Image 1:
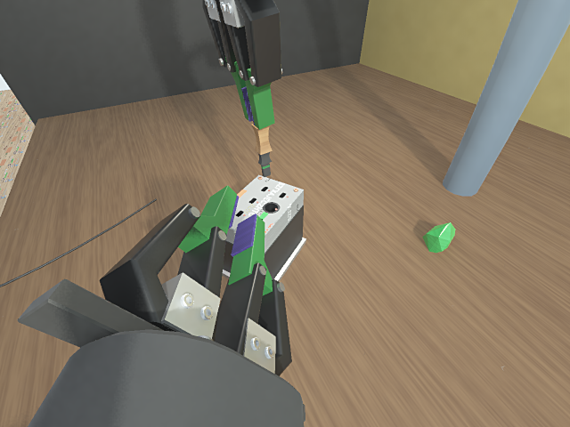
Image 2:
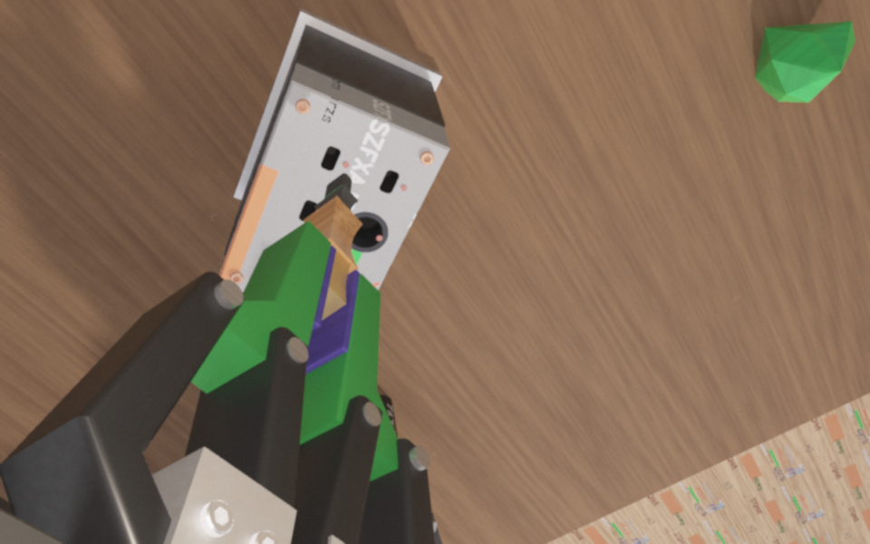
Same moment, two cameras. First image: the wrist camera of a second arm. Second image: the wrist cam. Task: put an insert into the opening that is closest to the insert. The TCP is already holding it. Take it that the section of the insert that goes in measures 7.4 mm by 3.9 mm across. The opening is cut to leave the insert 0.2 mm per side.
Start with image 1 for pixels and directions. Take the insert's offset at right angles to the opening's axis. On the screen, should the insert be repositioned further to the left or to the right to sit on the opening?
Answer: It should be repositioned further to the left.
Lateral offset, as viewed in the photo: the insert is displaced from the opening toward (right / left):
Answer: Right
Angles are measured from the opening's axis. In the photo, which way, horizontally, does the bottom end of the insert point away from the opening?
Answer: Right
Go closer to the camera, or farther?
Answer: Farther.
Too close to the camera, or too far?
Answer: Too close.
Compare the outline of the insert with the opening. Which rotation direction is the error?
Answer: Clockwise
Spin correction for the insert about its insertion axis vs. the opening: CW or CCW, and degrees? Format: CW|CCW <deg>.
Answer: CCW 28
